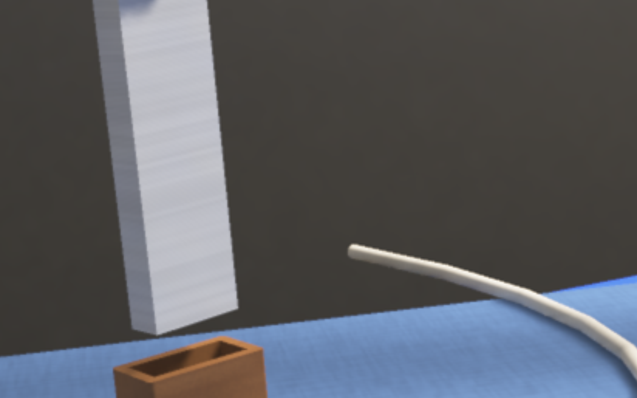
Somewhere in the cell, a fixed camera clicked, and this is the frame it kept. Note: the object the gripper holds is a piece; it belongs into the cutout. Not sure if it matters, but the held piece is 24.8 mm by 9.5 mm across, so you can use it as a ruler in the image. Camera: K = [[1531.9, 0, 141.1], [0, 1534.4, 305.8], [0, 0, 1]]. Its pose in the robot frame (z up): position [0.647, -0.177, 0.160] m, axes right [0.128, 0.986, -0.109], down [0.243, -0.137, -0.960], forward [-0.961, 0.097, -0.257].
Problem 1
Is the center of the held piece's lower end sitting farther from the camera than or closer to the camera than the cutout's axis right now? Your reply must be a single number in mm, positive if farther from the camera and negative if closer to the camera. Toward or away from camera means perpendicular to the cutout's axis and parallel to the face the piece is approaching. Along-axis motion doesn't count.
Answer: 0.3
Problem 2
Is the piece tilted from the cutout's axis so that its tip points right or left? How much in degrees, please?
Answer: 0 degrees
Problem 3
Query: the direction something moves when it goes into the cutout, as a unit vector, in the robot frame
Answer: [0.00, 0.00, -1.00]
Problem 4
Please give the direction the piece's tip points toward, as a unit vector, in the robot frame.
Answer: [0.00, 0.01, -1.00]
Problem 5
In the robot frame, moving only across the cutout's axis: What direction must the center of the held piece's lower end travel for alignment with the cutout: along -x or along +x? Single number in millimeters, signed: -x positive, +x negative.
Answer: -0.2
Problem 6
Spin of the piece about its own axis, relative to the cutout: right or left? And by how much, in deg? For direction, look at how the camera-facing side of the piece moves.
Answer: 5 degrees right
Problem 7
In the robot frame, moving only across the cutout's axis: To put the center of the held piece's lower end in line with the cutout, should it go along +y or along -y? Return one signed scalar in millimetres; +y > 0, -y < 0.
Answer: -0.4
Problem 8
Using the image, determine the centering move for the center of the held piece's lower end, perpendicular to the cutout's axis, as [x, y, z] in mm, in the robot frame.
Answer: [0.2, -0.4, 0.0]
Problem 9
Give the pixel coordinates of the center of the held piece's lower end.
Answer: (185, 318)
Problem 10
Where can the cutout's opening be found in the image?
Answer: (188, 358)
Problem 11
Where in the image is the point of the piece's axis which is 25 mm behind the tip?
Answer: (174, 215)
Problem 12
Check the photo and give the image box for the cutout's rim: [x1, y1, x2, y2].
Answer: [127, 340, 247, 377]
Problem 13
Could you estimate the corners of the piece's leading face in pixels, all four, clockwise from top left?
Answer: (132, 328), (212, 302), (237, 308), (157, 335)
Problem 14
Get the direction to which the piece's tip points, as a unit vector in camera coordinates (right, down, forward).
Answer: [0.11, 0.96, 0.26]
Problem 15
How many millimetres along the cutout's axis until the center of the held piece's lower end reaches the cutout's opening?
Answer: 9.8 mm
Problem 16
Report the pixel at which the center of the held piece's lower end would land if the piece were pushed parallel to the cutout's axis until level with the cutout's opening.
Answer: (189, 357)
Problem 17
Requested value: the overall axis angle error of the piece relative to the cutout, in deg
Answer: 0
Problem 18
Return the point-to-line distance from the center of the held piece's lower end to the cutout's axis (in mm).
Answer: 0.5
